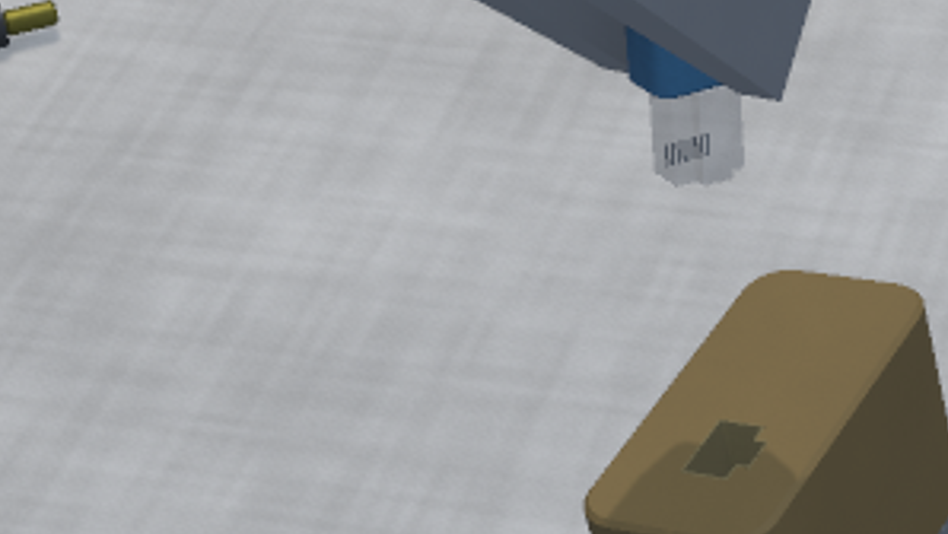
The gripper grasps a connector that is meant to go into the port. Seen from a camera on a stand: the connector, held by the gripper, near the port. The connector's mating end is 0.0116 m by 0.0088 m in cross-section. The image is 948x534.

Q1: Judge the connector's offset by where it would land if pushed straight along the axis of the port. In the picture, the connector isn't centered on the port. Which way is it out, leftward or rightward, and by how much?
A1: Rightward, 6.5 mm

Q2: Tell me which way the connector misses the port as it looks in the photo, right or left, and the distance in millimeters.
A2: Right, 6.5 millimeters

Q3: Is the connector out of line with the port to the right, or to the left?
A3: right

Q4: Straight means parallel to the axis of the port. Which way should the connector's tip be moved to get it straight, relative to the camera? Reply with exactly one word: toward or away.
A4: away

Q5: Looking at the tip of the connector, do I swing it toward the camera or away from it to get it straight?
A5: Away

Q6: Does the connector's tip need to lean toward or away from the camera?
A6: It needs to lean away from the camera.

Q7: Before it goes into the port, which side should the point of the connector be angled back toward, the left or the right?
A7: It should be angled back toward the right.

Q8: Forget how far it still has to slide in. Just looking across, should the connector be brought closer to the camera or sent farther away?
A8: closer

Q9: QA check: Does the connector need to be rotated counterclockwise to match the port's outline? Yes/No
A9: Yes

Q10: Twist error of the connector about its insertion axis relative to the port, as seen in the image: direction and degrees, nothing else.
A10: clockwise 30.5°
